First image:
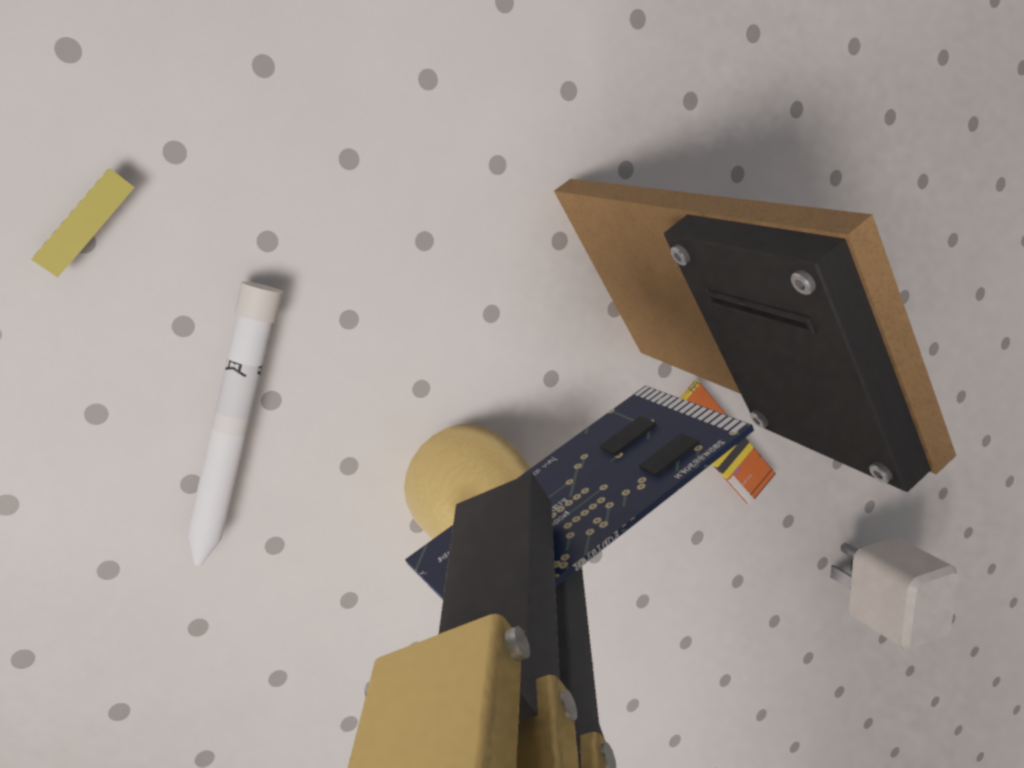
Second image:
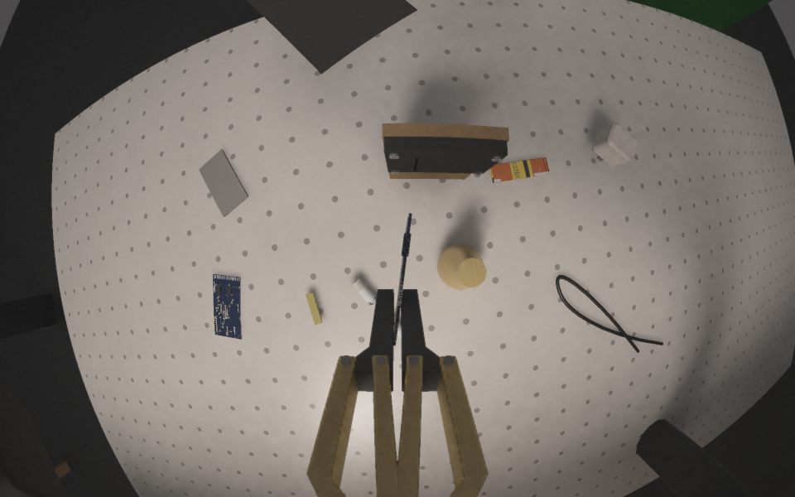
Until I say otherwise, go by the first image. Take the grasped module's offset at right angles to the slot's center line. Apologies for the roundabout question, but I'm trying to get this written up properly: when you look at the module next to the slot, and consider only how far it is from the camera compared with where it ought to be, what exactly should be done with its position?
Move it farther from the camera
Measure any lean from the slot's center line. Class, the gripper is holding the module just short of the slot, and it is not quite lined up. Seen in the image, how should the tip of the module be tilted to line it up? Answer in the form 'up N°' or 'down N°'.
up 3°
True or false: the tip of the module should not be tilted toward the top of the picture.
False
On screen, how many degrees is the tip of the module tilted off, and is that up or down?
3°, down
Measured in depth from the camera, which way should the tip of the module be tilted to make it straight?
Toward the camera
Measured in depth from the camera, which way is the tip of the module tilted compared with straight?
Away from the camera
